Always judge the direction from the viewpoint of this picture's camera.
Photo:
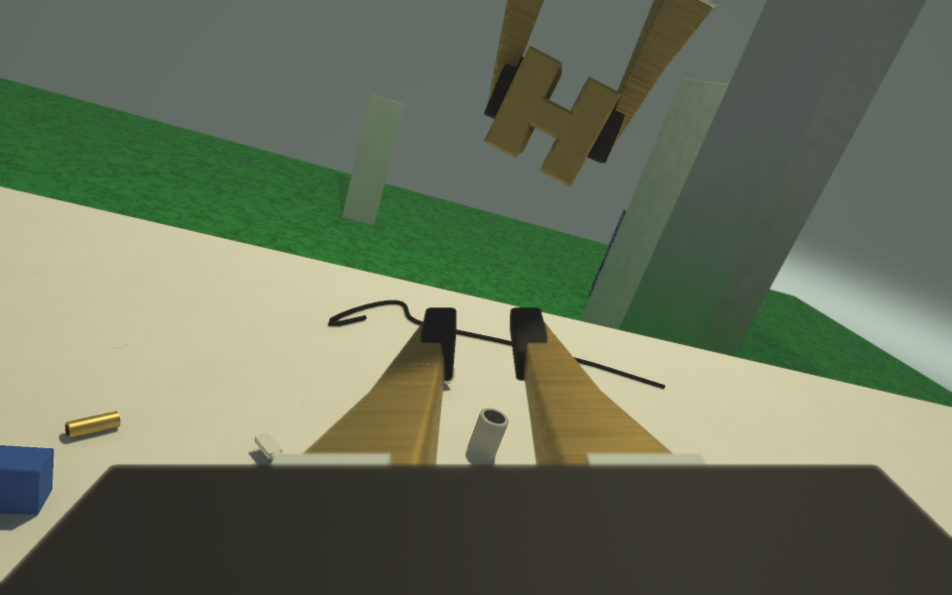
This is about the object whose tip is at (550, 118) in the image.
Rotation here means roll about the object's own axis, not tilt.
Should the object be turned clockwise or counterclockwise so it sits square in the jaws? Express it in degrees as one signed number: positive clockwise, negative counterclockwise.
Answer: -4
